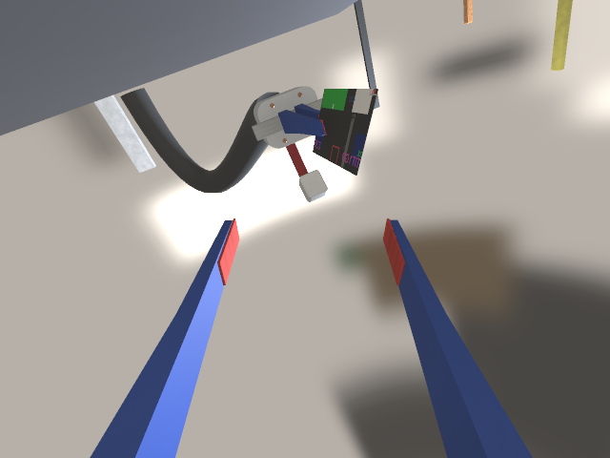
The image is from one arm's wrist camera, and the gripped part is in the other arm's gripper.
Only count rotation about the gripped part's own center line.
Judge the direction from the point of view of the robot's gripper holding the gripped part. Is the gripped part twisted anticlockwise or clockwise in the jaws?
Anticlockwise
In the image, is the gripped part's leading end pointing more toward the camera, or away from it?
Toward
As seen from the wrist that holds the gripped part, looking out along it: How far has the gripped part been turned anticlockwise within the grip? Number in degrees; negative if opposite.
30
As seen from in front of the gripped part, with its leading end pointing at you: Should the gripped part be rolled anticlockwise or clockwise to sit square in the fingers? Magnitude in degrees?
Anticlockwise, 30°
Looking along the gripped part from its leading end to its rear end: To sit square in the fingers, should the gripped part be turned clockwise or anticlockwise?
Anticlockwise
